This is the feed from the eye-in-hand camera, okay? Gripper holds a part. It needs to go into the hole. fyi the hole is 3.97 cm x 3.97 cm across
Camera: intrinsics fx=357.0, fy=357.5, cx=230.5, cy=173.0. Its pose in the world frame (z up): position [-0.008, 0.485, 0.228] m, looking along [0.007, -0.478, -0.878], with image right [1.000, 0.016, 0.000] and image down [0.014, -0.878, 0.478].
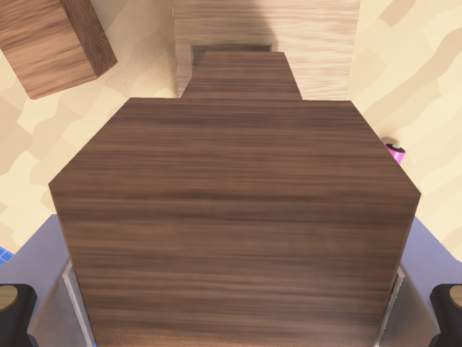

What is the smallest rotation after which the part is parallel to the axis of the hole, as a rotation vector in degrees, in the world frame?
[-1, 3, 0]

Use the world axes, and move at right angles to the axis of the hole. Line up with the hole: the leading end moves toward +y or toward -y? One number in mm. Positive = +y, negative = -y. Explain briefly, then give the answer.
Move to the right ≈ -6.7 mm, along [1.00, 0.02, 0.00]
Move toward the bottom of the picture ≈ -0.6 mm, along [0.02, -1.00, 0.00]
y: -6.7 × 0.02 + -0.6 × -1.0 = 0.5 mm
Answer: 0.5

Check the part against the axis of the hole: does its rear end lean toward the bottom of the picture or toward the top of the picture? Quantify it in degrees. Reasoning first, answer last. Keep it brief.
Leading end at [244, 89]
50 mm back along its center line: [242, 125]
If it were straight, that would be at [248, 123]
The difference has a component of 2.4 px toward the bottom of the picture
At about 2.37 px/mm, that's 2.4 / 2.37 = 1.0 mm
Its rear end leans asin(1.0 / 50) = 1° that way, so its leading end points toward the top of the picture
Answer: 1° down

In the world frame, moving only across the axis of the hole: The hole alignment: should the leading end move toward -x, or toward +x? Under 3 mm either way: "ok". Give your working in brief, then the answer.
Move to the right ≈ -6.7 mm, along [1.00, 0.02, 0.00]
Move toward the bottom of the picture ≈ -0.6 mm, along [0.02, -1.00, 0.00]
x: -6.7 × 1.0 + -0.6 × 0.02 = -6.7 mm
Answer: -x

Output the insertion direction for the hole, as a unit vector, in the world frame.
[0.00, 0.00, -1.00]

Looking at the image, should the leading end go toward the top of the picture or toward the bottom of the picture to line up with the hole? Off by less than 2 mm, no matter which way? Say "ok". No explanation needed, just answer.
ok

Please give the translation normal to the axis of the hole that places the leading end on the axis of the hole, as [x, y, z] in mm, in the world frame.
[-6.7, 0.5, 0.0]

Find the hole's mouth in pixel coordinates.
[231, 84]

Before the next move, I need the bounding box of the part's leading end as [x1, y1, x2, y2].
[208, 53, 281, 122]

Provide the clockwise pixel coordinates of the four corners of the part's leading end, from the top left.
[208, 53], [281, 53], [276, 122], [210, 121]

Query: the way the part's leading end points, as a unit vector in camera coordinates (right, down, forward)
[0.05, -0.49, 0.87]

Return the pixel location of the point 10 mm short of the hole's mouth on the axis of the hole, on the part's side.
[231, 89]

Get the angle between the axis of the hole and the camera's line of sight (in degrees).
15

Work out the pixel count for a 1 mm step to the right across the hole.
1.9

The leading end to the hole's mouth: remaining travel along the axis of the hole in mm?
Unclear when looking along the axis: roughly 1 to 21 mm. A look from the side would settle it.

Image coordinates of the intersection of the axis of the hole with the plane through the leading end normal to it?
[231, 88]

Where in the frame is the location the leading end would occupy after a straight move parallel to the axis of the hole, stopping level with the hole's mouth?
[243, 85]
